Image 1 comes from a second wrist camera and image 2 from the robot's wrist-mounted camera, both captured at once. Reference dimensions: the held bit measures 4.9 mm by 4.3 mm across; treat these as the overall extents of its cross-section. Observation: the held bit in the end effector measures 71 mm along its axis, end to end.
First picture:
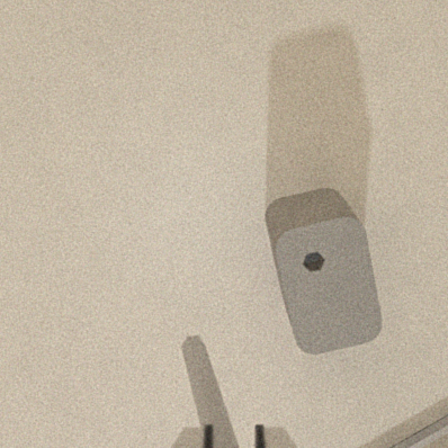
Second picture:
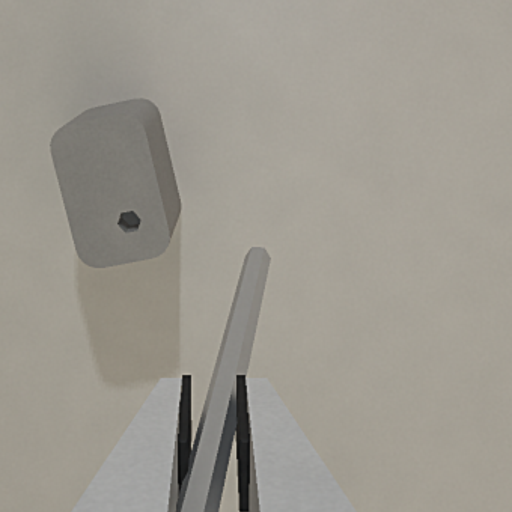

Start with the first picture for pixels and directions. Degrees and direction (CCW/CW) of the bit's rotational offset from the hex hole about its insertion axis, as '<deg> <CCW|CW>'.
13 CW
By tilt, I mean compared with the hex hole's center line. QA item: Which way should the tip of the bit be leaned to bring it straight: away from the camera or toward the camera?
The tip should be leaned 5° toward the camera.
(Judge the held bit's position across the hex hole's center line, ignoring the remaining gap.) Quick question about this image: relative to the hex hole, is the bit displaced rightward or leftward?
It's displaced leftward.
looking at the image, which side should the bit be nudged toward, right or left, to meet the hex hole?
right
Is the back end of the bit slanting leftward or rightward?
It slants rightward.
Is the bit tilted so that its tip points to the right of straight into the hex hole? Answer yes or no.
no
